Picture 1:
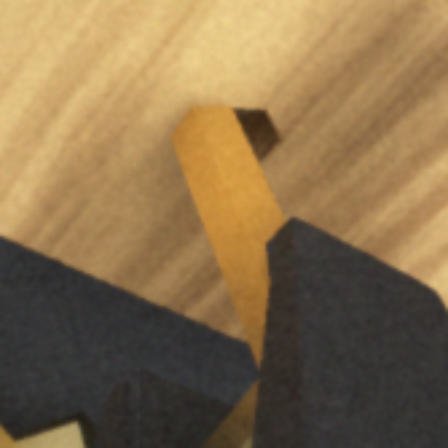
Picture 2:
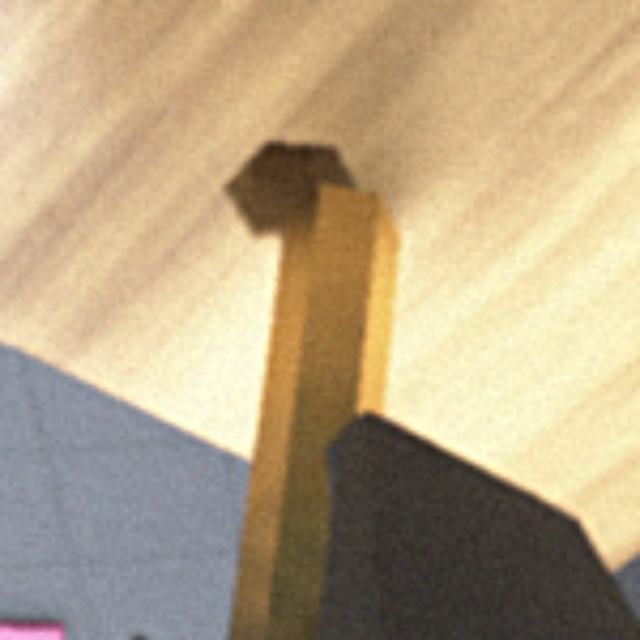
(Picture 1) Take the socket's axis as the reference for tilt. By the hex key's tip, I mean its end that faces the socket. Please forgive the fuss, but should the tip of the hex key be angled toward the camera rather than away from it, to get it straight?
Yes
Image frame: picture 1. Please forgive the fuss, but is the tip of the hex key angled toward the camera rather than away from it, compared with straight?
No
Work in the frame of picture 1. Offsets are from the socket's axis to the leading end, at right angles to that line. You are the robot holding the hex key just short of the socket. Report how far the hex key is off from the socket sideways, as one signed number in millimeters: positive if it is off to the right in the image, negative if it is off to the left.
-3.2 mm
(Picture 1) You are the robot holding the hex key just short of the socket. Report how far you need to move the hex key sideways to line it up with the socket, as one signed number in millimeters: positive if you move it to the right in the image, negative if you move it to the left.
+3.2 mm
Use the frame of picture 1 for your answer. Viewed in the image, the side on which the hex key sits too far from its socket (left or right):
Left
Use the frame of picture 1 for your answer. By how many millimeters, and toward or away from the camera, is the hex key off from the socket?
2.1 mm toward the camera.
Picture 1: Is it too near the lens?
Yes
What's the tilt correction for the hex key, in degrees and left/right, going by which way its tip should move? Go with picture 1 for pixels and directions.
9° right
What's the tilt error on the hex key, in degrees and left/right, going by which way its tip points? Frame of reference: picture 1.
9° left
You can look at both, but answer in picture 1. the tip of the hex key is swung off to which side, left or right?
left
